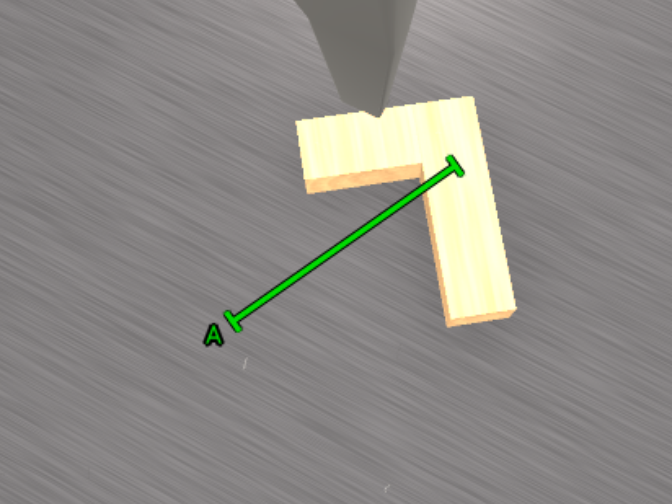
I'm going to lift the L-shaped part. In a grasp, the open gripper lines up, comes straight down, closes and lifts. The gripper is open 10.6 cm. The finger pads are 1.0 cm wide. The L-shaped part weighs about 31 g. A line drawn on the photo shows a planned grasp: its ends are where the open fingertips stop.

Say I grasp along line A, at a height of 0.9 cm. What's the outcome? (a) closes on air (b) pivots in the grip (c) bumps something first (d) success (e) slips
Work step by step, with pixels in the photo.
Open fingertips: [232, 321] and [455, 165]
Way in: a finger hits the L-shaped part at [452, 149].
Answer: c
